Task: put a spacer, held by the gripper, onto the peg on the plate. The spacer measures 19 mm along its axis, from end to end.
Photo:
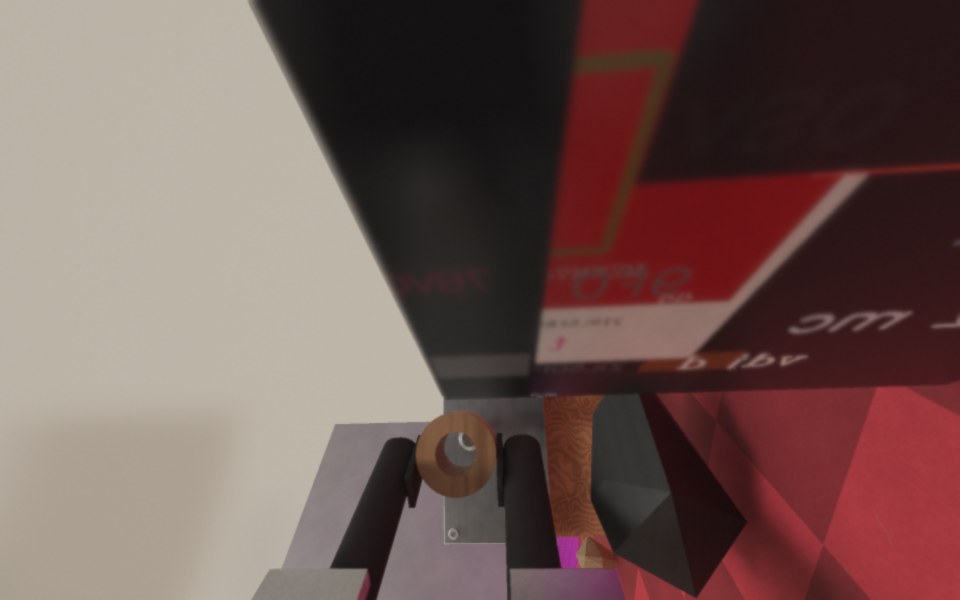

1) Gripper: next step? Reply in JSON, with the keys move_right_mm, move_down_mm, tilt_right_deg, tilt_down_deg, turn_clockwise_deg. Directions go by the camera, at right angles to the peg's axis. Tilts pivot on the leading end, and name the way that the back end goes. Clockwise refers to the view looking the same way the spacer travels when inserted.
{"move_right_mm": 0.0, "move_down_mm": 0.0, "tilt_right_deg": 0, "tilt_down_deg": 0, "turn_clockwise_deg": 0}
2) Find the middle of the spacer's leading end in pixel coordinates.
[462, 446]
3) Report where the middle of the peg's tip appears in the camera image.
[469, 438]
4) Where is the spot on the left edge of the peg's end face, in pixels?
[461, 438]
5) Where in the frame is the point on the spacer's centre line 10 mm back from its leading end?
[459, 450]
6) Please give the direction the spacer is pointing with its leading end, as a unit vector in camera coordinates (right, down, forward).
[0.08, 0.24, 0.97]
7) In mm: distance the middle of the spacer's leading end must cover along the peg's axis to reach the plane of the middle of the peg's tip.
Unclear from nearly end-on: about 22 to 41 mm. A side view would help.
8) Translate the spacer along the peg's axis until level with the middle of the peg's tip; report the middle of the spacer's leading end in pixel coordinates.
[469, 438]
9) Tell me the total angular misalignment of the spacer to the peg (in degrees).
0
